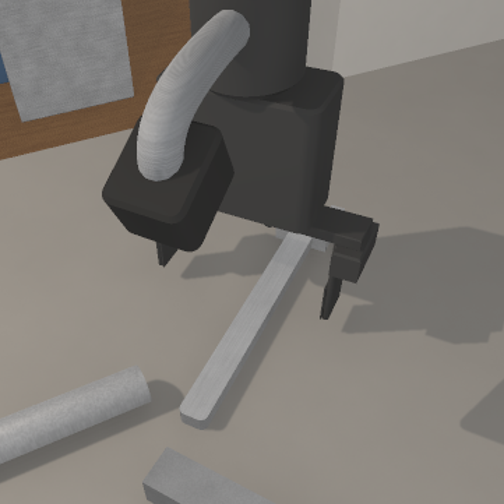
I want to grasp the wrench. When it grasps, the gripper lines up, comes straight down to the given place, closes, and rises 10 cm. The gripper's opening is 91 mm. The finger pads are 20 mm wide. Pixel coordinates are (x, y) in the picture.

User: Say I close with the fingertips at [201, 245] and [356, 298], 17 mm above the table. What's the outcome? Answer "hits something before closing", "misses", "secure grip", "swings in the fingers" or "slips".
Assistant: misses
